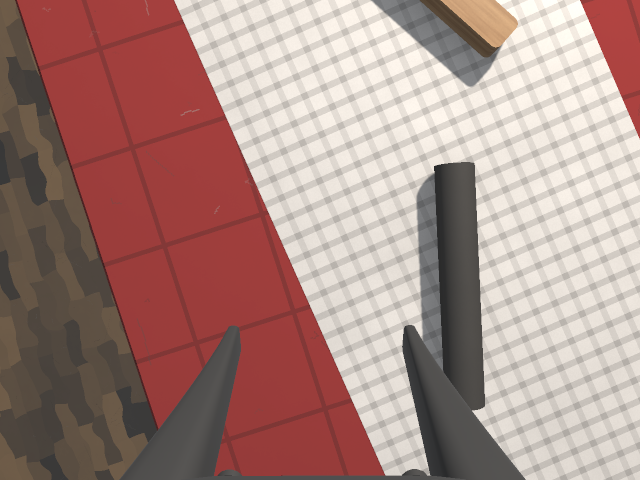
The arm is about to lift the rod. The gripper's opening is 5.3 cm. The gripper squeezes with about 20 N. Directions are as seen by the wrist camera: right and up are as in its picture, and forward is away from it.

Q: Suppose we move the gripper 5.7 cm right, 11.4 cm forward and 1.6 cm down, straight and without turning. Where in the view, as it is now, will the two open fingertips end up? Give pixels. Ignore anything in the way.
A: (376, 326) and (472, 326)

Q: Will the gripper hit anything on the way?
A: Yes

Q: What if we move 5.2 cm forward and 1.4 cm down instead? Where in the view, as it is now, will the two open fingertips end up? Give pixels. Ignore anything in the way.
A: (259, 345) and (382, 345)

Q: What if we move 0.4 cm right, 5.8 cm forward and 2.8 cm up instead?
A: (269, 249) and (389, 248)

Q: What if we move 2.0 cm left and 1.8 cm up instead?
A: (179, 282) and (342, 281)

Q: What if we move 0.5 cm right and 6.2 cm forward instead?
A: (273, 311) and (391, 310)
